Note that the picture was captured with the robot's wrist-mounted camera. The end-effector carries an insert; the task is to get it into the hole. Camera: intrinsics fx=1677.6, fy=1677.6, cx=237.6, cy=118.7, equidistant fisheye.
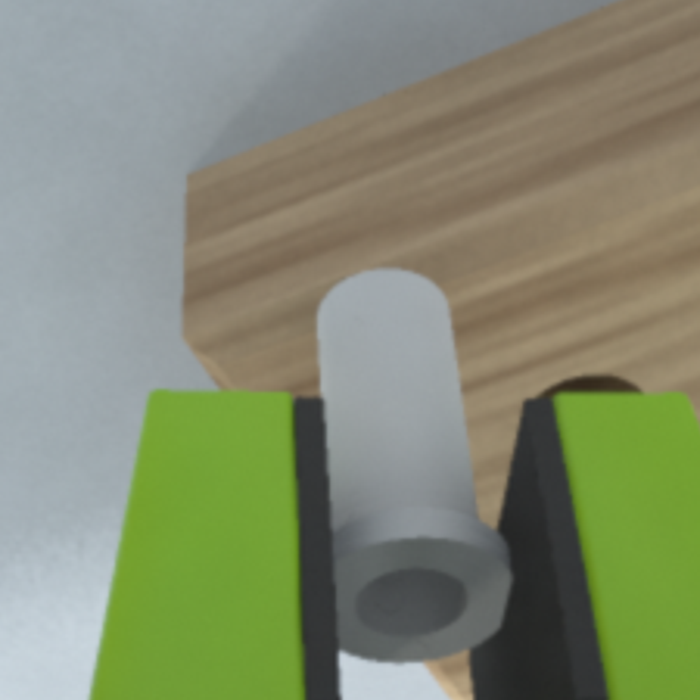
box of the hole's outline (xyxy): [520, 374, 649, 464]
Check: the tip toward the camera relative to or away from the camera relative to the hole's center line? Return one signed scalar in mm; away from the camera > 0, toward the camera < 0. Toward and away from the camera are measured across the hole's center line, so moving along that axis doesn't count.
-16
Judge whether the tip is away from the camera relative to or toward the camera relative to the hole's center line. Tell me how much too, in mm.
toward, 16 mm
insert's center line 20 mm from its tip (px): (408, 571)
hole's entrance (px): (585, 420)
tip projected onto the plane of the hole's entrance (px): (379, 284)
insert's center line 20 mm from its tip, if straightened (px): (408, 571)
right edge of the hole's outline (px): (650, 409)
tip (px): (383, 318)
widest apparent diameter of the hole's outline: 132 px
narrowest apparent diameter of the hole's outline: 88 px
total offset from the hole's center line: 20 mm
